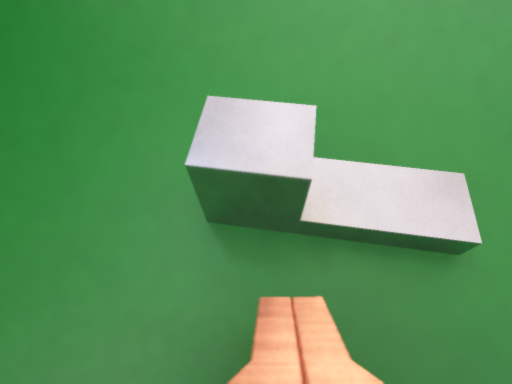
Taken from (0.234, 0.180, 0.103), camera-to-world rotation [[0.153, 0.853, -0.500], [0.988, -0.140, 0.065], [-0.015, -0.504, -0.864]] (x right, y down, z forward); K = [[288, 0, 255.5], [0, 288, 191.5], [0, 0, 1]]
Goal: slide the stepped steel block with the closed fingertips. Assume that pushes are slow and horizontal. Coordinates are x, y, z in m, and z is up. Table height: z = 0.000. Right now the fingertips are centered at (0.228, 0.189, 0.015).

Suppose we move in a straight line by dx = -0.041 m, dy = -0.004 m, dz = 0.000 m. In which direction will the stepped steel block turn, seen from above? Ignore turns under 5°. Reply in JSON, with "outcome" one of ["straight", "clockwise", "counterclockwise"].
{"outcome": "clockwise"}
